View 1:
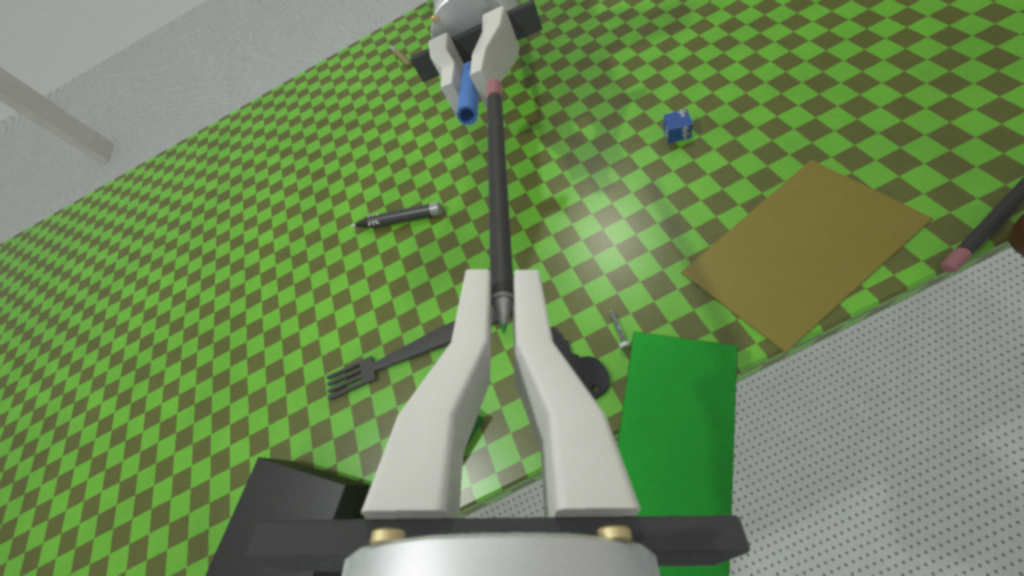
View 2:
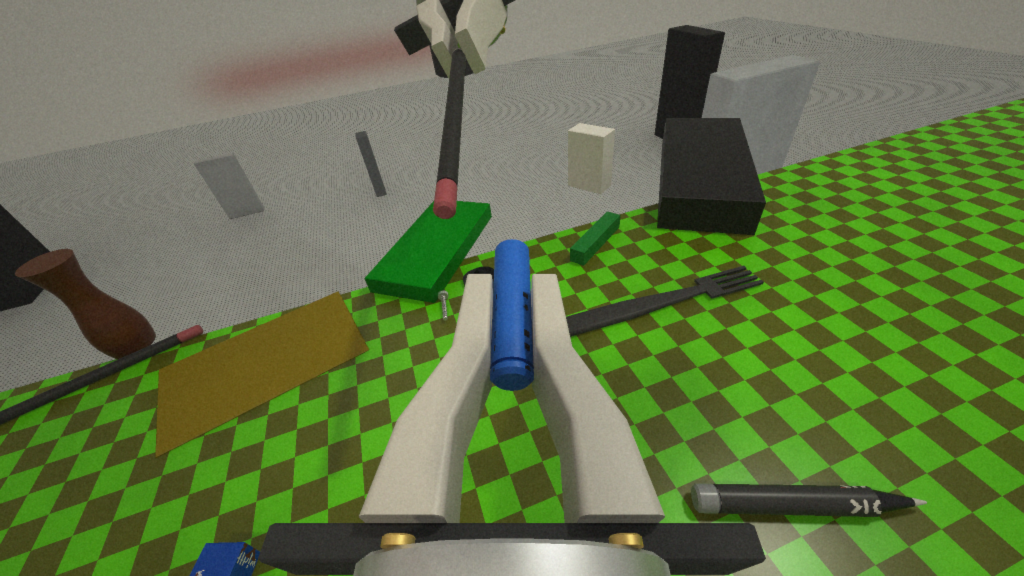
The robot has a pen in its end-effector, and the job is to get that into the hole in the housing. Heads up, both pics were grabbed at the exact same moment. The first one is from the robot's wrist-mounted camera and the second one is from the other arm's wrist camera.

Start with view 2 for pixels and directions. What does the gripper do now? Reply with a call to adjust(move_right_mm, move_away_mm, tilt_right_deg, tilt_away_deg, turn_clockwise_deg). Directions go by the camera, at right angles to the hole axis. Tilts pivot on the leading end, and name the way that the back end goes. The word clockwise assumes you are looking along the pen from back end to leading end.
adjust(22.6, 9.4, 3, 1, 0)
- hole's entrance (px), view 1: [467, 115]
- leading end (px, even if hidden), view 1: [493, 85]
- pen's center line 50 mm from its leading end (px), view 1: [496, 144]
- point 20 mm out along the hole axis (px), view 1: [464, 138]
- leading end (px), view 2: [444, 212]
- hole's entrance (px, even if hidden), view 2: [511, 252]
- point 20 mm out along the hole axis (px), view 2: [511, 214]
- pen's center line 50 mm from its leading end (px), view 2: [451, 132]
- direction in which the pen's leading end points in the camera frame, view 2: [0.05, 0.76, -0.65]
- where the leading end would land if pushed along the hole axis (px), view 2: [442, 222]
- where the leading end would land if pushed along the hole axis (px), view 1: [494, 79]
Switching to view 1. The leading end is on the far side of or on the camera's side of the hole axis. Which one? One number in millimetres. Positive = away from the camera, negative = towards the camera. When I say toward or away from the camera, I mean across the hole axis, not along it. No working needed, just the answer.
-21.1
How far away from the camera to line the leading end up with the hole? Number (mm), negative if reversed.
21.1
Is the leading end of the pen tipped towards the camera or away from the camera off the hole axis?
away
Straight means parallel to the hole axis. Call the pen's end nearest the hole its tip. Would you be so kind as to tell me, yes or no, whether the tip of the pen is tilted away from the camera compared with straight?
Yes
